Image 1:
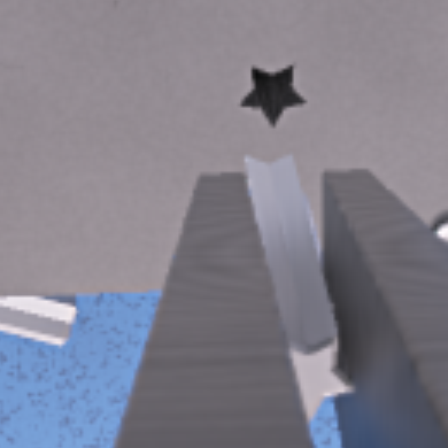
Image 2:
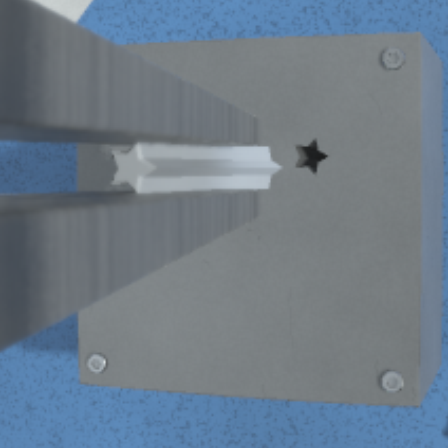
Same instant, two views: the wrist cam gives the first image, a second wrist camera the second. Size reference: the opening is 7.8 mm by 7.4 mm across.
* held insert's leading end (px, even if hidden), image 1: [268, 184]
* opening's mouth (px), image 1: [272, 93]
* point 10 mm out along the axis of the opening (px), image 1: [280, 123]
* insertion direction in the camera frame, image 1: [-0.02, -0.26, 0.97]
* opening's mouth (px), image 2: [309, 156]
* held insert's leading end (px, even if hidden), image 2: [263, 167]
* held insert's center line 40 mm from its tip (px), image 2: [161, 167]
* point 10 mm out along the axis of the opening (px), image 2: [298, 154]
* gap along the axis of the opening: 31 mm
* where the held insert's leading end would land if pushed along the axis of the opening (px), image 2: [304, 170]
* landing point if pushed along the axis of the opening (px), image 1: [246, 84]
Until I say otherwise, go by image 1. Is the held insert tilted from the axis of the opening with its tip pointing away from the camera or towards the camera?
away
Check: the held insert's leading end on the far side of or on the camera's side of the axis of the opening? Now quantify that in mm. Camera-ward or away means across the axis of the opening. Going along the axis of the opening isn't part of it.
camera's side, 2 mm
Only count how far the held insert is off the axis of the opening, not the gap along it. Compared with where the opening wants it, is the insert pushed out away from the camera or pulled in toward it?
Pulled in
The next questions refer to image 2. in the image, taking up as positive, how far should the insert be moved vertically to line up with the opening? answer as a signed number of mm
+3 mm
